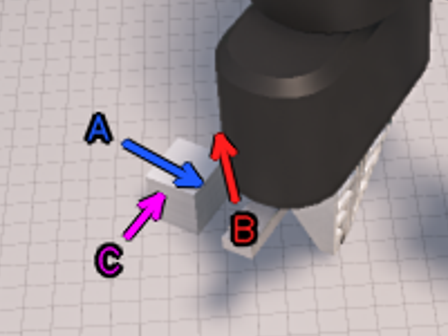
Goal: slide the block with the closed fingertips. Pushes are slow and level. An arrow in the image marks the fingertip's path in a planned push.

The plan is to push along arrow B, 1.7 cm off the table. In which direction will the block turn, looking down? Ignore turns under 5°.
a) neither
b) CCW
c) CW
b
